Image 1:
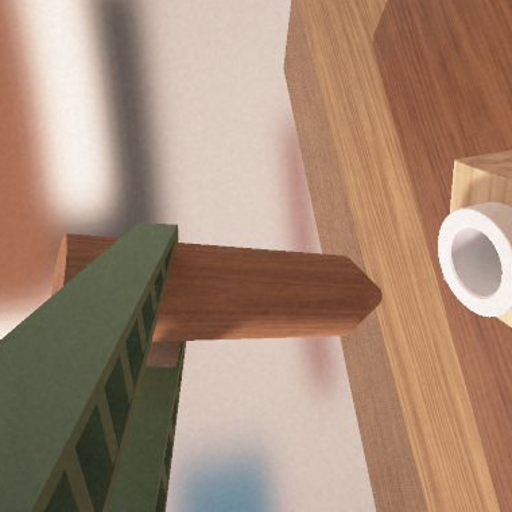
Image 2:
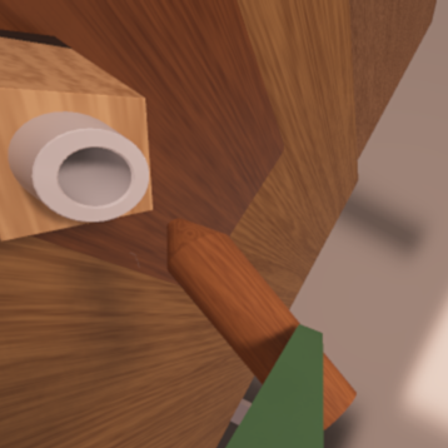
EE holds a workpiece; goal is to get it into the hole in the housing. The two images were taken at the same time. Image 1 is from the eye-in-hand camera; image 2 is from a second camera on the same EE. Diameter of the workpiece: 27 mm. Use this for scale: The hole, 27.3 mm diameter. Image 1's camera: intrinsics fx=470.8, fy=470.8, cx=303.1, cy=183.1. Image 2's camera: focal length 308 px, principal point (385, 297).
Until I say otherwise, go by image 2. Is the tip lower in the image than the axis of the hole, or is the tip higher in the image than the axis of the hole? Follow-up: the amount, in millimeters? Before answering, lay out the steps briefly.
Tip at (175, 223), hole at (99, 179)
Gap along the axis ≈ 43.6 mm
Pushed straight in, it lands at (101, 170)
Its miss has a component of 8.7 px toward the top of the picture
Scale that way ≈ 2.4 px/mm
Offset = 8.7 / 2.4 = 3.6 mm
So: higher, 3.6 mm

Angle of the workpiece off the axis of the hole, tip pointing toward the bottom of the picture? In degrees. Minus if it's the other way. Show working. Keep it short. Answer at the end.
Tip at (175, 223)
50 mm back along its center line: (252, 317)
If it were straight, that would be at (268, 291)
The difference has a component of 31.5 px toward the bottom of the picture
At about 2.54 px/mm, that's 31.5 / 2.54 = 12.4 mm
Its back end leans asin(12.4 / 50) = 14° that way, so its tip points toward the top of the picture
So: -14

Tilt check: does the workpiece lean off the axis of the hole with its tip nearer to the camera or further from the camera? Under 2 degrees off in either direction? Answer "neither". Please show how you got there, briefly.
If it were straight, the workpiece would be seen about 49° from end-on
It's seen about 62° from end-on
Its back end leans 62 - 49 = 13° further from the camera, so its tip points nearer to the camera
So: nearer
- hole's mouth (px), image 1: (473, 262)
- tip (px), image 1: (375, 295)
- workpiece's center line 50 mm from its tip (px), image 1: (249, 292)
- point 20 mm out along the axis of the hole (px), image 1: (431, 273)
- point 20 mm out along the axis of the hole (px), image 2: (132, 203)
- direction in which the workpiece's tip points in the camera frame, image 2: [-0.63, -0.78, -0.03]
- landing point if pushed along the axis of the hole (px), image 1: (469, 269)

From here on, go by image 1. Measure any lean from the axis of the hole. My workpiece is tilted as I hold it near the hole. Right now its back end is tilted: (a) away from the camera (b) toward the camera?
b
